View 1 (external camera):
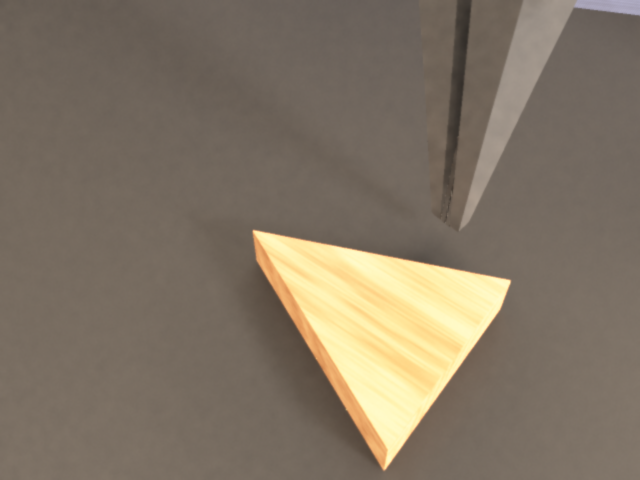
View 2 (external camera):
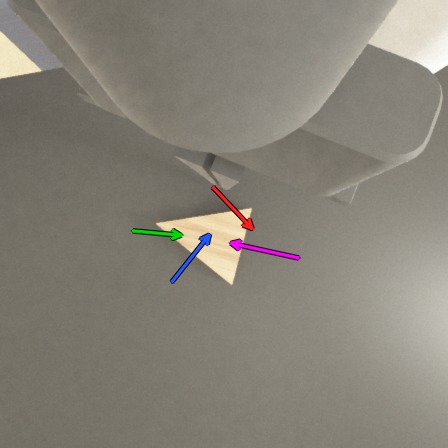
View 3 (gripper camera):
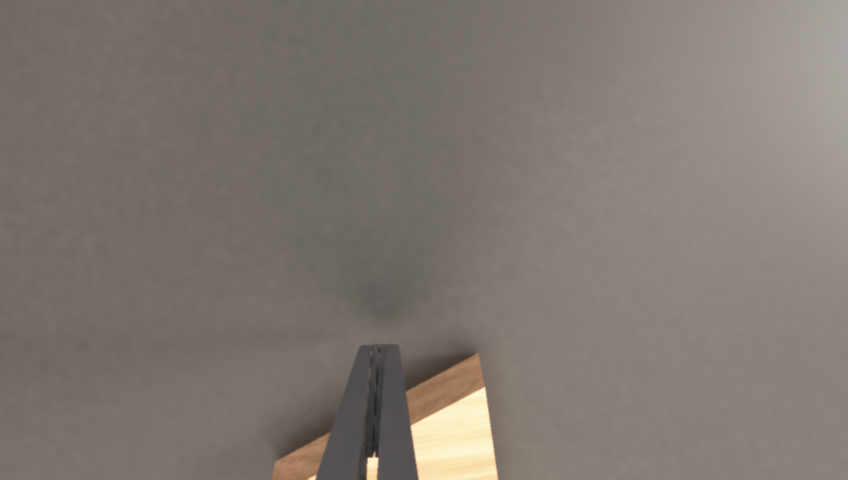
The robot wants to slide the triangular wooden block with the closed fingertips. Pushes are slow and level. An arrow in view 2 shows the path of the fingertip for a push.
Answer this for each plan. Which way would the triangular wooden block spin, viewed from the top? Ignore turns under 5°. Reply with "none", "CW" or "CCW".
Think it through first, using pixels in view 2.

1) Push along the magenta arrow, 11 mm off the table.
Center of mass: [213, 238]
Path: [298, 257] to [231, 243]
The line of the push goes through the center of mass.
That leaves almost no lever to turn it.
Answer: none
